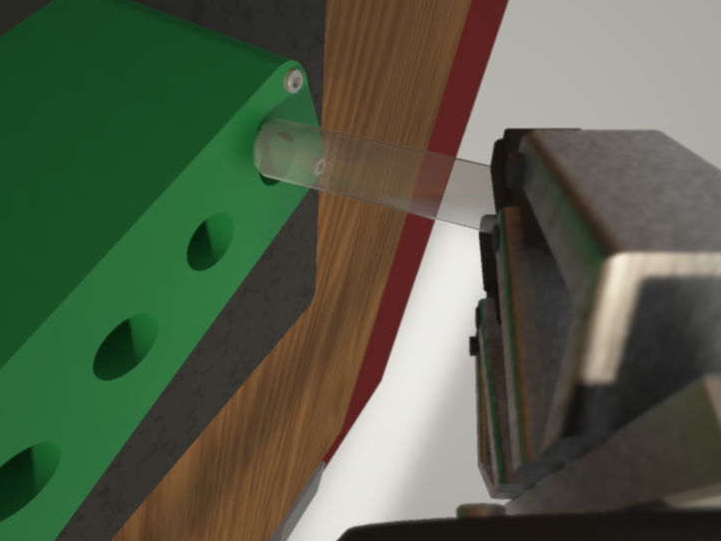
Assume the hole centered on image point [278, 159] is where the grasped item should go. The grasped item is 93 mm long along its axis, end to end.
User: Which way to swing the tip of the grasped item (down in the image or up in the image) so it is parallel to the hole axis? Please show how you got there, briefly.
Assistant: Tip at (269, 147)
50 mm back along its center line: (480, 197)
If it were straight, that would be at (470, 230)
The difference has a component of 34.8 px up in the image
At about 4.81 px/mm, that's 34.8 / 4.81 = 7.2 mm
Its tail end leans asin(7.2 / 50) = 8° that way, so its tip points down in the image
=> up
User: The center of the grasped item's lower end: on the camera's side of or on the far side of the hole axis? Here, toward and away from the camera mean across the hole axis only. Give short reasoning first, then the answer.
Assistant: Tip at (269, 147), hole at (278, 159)
Gap along the axis ≈ 2.5 mm
Pushed straight in, it lands at (260, 143)
Its miss has a component of 22.2 px towards the camera
Scale that way ≈ 2.33 px/mm
Offset = 22.2 / 2.33 = 9.5 mm
=> camera's side
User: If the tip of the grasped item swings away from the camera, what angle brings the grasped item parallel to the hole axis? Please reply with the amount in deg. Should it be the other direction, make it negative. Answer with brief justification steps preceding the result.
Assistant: If it were straight, the grasped item would be seen about 58° from end-on
It's seen about 57° from end-on
Its tail end leans 58 - 57 = 1° towards the camera, so its tip points away from the camera
=> -1
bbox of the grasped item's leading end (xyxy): [253, 120, 284, 173]
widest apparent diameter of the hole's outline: 57 px
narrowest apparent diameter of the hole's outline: 31 px
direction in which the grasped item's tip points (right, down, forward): [-0.95, -0.25, 0.21]
